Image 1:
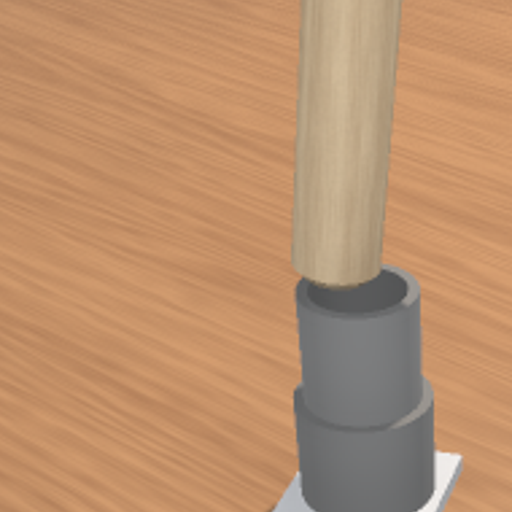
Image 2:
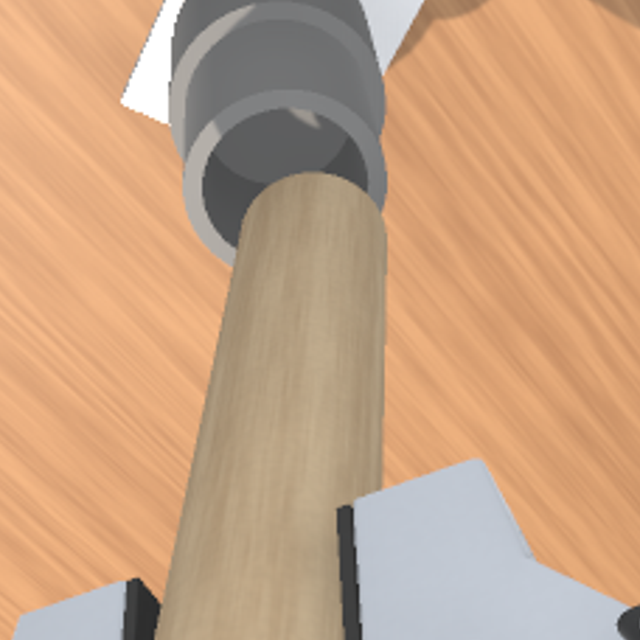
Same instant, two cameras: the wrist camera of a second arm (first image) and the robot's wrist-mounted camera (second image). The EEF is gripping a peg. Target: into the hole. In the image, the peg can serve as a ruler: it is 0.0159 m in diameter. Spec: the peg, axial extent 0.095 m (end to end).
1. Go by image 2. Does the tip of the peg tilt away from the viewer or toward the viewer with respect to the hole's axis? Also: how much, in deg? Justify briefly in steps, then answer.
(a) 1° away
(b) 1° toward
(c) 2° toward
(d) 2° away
If it were straight, the peg would be seen about 27° from end-on
It's seen about 25° from end-on
Its back end leans 27 - 25 = 2° toward the viewer, so its tip points away from the viewer
=> d
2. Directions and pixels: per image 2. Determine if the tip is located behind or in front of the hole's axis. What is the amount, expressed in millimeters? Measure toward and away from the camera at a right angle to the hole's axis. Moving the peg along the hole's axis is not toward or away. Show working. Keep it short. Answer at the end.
Image 2: tip at (314, 233), hole at (285, 188)
Image 1: tip at (335, 273), hole at (357, 289)
Let g be the gap along the axis, d the offset away from image 2's camera, and s the offset to the right in image 2
s ≈ 2.6 mm
In image 2 it looks 5.2 mm out along the axis: 0.42 g + 0.91 d - 0.02 s = 5.2
In image 1 it looks 2.8 mm out along the axis: 0.89 g + 0.44 d - 0.11 s = 2.8
Solving: g = 0.8 mm, d = 5.4 mm
=> behind, 5.4 mm
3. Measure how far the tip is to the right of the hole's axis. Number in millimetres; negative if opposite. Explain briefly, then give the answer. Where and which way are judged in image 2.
Tip at (314, 233), hole at (285, 188)
Gap along the axis ≈ 0.8 mm
Pushed straight in, it lands at (313, 230)
Its miss has a component of 23.5 px to the right
Scale that way ≈ 9.23 px/mm
Offset = 23.5 / 9.23 = 2.5 mm
=> +2.5
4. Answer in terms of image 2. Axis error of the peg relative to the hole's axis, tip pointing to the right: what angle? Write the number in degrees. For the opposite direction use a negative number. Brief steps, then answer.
Tip at (314, 233)
50 mm back along its center line: (284, 497)
If it were straight, that would be at (351, 511)
The difference has a component of 65.3 px to the left
At about 12.29 px/mm, that's 65.3 / 12.29 = 5.3 mm
Its back end leans asin(5.3 / 50) = 6° that way, so its tip points to the right
=> +6
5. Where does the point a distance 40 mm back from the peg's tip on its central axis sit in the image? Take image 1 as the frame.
(348, 48)
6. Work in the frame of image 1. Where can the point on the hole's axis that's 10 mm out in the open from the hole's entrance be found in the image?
(354, 236)
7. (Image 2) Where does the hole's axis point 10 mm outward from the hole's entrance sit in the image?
(289, 230)
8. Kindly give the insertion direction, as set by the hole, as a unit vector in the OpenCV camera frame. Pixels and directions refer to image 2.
[-0.02, -0.60, 0.80]
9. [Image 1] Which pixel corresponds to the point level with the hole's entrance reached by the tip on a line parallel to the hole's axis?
(335, 278)
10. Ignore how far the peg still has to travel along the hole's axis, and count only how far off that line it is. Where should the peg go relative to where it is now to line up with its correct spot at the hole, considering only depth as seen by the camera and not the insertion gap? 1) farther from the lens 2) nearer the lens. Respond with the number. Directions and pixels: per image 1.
2
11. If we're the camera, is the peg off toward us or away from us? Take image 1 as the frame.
away from us
